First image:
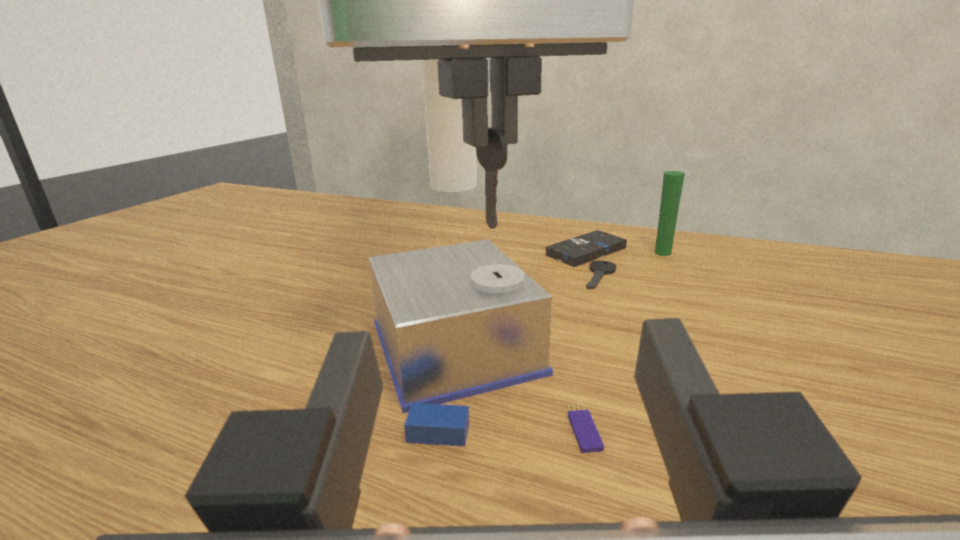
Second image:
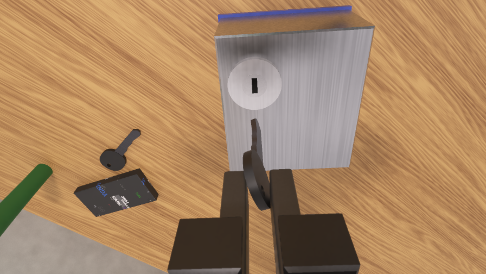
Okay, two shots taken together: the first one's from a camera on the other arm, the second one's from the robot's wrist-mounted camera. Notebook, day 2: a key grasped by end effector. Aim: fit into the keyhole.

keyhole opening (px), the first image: (497,274)
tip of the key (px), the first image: (492,228)
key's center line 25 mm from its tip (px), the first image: (491,185)
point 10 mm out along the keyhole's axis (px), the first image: (497,259)
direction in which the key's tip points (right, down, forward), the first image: [0.02, 0.91, 0.41]
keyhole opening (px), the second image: (254,85)
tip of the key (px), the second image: (255,121)
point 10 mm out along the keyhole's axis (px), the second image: (255,93)
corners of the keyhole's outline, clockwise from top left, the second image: (251,78), (257,78), (257,93), (252,93)
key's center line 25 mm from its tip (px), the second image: (256,149)
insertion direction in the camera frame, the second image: [0.01, -0.55, 0.83]
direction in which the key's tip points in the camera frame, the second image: [0.01, -0.55, 0.83]
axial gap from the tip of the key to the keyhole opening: 26.2 mm
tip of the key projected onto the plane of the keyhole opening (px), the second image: (254,99)
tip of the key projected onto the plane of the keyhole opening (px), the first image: (493,269)
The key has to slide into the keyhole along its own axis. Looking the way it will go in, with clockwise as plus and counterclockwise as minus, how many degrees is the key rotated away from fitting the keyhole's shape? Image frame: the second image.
-19°
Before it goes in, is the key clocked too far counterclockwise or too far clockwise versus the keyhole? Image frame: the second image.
counterclockwise
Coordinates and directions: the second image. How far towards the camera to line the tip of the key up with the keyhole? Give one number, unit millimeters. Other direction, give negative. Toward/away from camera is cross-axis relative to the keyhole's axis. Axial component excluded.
8.9
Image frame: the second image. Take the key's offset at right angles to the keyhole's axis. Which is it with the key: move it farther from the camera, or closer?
Move it closer to the camera, 8.9 mm.
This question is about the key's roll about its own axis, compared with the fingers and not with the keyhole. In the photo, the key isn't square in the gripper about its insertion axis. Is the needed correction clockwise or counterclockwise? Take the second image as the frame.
Clockwise
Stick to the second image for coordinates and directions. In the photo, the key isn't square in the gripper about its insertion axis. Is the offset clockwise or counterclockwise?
Counterclockwise
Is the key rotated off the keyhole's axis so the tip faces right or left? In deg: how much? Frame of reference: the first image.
0°
